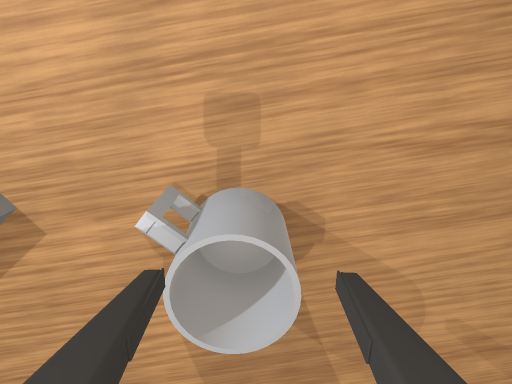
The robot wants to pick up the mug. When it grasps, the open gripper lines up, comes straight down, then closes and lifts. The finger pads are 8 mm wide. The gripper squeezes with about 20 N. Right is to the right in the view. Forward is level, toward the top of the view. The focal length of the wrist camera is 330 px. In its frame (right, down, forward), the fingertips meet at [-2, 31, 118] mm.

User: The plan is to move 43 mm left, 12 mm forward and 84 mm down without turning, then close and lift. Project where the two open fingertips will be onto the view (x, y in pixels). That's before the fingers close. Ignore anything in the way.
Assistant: [127, 183] and [231, 185]

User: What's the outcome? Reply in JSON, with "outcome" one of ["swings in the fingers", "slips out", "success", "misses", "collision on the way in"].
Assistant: {"outcome": "misses"}

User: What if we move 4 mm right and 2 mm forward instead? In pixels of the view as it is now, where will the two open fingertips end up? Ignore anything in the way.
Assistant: [174, 271] and [346, 273]

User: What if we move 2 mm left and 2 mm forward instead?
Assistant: [157, 272] and [329, 275]

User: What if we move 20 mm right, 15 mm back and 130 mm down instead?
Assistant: [238, 201] and [320, 202]

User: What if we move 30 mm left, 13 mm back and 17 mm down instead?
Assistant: [104, 282] and [251, 284]

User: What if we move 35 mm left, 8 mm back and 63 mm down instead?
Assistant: [130, 228] and [243, 230]

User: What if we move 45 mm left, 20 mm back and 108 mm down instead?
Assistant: [142, 219] and [231, 220]

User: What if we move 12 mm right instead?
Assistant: [199, 277] and [370, 279]

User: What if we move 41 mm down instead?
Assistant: [186, 231] and [315, 233]
